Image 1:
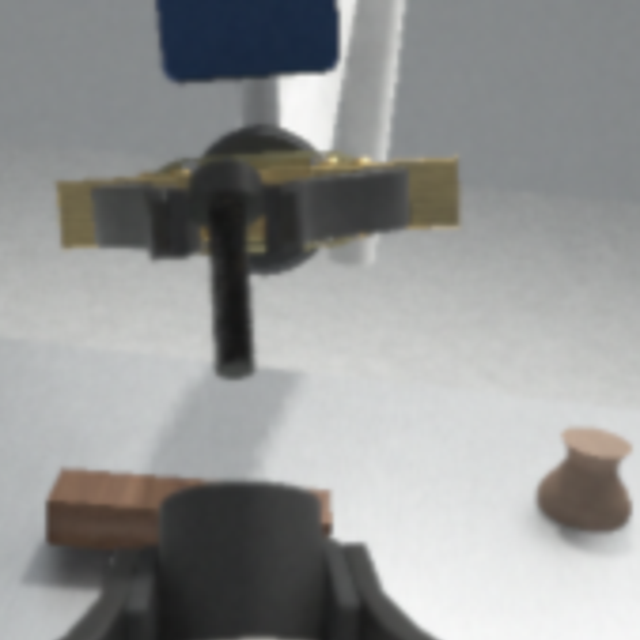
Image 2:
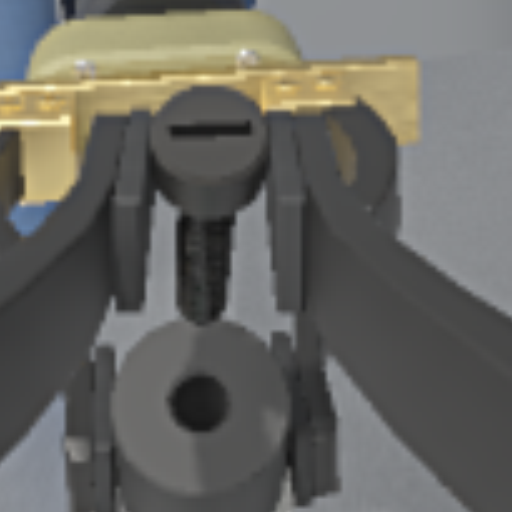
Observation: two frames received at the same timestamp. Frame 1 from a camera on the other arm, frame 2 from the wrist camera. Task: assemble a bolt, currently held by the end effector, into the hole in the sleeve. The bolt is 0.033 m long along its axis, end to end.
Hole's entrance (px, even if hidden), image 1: (240, 503)
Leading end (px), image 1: (235, 372)
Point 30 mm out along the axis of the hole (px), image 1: (236, 305)
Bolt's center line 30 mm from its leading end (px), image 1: (225, 193)
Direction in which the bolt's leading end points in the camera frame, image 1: [0.06, 0.90, -0.43]
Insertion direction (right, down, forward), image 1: [0.03, 0.90, -0.43]
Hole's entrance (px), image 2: (200, 400)
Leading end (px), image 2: (201, 301)
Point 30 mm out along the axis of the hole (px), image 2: (199, 271)
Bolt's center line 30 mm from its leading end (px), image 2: (210, 145)
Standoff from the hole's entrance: 18 mm
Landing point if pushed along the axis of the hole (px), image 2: (201, 374)
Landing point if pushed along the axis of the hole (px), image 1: (237, 496)

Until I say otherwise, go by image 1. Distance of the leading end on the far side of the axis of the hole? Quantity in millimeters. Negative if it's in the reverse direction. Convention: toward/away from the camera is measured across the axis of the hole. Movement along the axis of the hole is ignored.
-3

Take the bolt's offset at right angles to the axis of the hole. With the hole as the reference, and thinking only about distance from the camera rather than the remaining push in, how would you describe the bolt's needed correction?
Further from the camera

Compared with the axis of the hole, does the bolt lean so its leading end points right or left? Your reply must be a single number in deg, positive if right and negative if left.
2

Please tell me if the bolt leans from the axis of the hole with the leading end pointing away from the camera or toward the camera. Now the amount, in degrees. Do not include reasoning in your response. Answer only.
0°

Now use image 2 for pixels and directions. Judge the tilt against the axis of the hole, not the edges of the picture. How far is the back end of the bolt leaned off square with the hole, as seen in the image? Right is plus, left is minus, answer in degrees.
2°
